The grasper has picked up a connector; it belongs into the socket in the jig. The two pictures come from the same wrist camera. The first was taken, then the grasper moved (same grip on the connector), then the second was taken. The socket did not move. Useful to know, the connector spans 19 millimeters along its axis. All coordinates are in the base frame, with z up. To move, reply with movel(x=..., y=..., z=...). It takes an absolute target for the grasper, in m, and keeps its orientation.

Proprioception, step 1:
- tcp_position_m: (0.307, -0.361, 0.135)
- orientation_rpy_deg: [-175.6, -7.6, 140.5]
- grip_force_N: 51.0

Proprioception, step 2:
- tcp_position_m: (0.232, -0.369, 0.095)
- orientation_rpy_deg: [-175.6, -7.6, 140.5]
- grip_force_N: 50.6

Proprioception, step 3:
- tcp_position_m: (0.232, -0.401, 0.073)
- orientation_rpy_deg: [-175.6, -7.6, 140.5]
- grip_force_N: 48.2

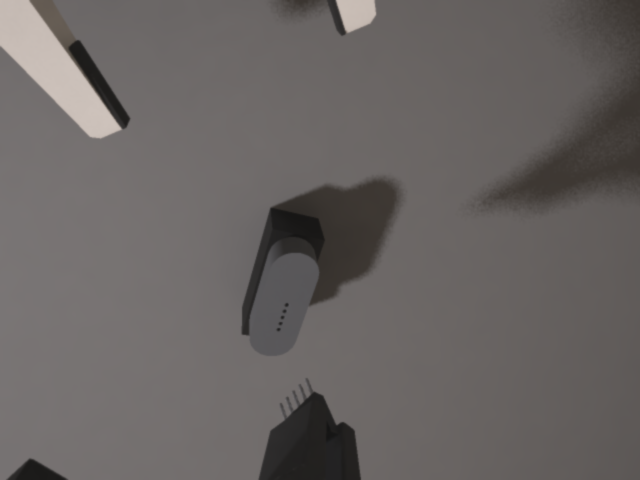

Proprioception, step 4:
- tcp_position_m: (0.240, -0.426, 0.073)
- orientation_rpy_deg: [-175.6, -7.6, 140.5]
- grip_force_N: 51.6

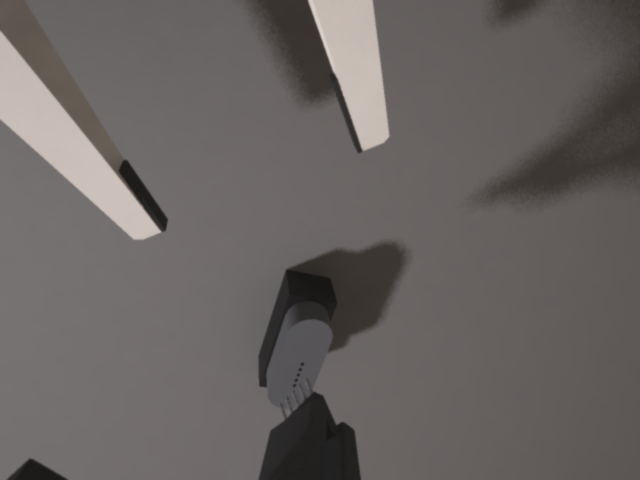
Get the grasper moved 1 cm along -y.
movel(x=0.240, y=-0.436, z=0.073)
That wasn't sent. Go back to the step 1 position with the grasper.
movel(x=0.307, y=-0.361, z=0.135)
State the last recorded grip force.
51.6 N
